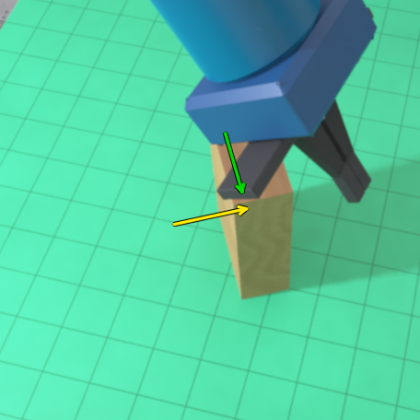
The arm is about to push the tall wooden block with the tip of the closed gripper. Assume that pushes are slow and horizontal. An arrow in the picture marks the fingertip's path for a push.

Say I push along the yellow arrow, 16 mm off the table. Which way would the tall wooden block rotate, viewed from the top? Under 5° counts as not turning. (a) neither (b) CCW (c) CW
c
